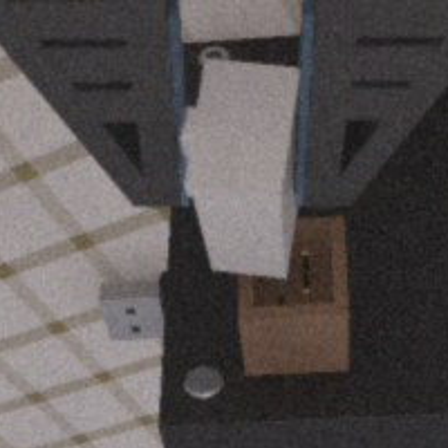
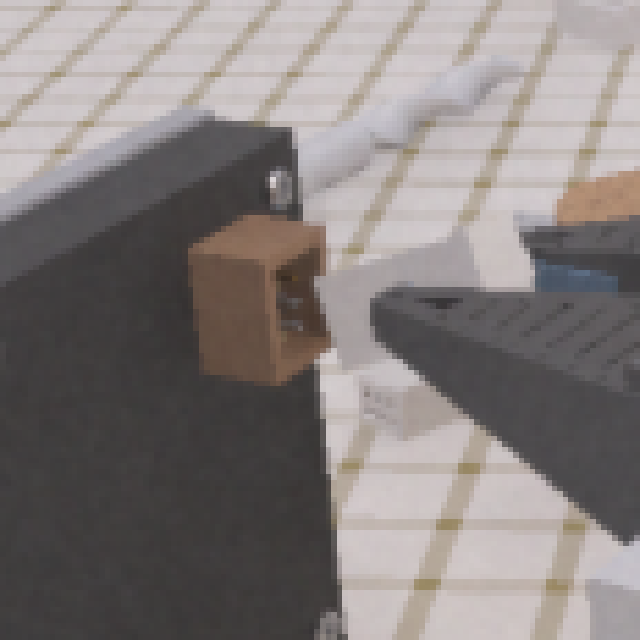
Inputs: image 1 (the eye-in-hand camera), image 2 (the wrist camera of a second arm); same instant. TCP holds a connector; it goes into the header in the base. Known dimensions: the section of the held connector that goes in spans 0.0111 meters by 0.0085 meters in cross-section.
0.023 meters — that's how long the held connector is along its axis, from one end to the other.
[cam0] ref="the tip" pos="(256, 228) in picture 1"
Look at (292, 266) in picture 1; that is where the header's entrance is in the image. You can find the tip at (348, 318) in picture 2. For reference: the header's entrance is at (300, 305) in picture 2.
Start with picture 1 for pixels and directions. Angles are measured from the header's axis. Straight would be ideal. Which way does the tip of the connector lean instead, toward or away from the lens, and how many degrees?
Away from the lens, 22°
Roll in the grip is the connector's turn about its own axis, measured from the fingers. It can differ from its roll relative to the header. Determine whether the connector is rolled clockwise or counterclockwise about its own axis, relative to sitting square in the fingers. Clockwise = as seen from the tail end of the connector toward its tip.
clockwise
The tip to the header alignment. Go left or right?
right
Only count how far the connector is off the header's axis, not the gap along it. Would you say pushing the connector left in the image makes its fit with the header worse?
Yes
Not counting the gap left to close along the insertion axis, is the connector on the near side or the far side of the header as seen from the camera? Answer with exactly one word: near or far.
far
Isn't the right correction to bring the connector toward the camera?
Yes
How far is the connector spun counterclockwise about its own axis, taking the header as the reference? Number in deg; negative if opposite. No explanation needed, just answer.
-10
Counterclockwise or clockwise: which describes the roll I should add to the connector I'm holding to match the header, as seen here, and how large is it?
Counterclockwise, 10°.
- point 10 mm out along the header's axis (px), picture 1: (288, 200)
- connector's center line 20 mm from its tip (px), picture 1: (244, 143)
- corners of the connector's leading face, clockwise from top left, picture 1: (227, 178), (300, 187), (286, 279), (212, 270)
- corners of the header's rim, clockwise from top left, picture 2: (273, 270), (318, 243), (327, 337), (283, 367)
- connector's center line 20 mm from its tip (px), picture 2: (483, 280)
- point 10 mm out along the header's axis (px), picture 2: (375, 317)
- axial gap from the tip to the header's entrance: 0.4 cm
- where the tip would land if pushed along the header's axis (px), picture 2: (321, 314)
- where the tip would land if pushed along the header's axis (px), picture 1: (259, 251)
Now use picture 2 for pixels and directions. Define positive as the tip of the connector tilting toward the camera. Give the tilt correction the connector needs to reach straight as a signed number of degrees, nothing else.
11
